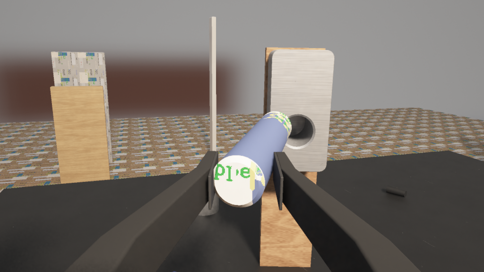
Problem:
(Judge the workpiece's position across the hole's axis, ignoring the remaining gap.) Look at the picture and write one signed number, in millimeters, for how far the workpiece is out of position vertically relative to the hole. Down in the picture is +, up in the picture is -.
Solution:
-9.6 mm
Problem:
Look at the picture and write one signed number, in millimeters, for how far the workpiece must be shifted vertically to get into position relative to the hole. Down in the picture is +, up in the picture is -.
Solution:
+9.6 mm
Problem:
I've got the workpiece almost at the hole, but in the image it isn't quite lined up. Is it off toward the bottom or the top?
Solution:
top
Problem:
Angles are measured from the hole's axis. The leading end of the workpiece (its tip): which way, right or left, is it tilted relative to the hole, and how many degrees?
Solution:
Right, 13.0°
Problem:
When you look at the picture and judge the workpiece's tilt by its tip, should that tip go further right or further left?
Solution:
The tip should go further left.
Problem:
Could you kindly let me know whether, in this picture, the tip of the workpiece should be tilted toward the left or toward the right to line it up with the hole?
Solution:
The tip should be tilted toward the left.
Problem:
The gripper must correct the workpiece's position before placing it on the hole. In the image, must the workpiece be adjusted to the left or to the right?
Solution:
To the right
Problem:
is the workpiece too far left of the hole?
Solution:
yes
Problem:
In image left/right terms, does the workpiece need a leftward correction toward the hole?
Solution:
No
